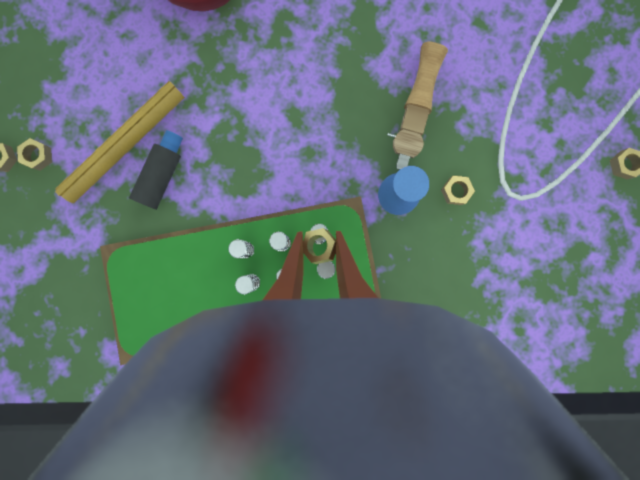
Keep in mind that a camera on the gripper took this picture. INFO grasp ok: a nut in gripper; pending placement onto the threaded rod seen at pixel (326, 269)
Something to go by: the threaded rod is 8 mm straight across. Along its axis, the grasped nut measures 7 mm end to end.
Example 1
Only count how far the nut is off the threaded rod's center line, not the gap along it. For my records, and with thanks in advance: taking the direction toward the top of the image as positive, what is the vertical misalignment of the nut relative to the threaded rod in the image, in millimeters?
+9.2 mm
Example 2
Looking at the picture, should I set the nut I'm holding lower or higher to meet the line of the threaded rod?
lower
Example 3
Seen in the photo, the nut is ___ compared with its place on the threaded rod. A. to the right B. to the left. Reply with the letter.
B
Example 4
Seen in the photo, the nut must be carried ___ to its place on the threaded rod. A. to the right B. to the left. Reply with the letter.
A
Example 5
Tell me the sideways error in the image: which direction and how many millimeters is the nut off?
Left, 1.6 mm
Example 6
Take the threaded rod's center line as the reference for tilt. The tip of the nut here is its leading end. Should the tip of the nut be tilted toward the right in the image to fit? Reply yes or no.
no
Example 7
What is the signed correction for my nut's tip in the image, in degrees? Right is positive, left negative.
-19°
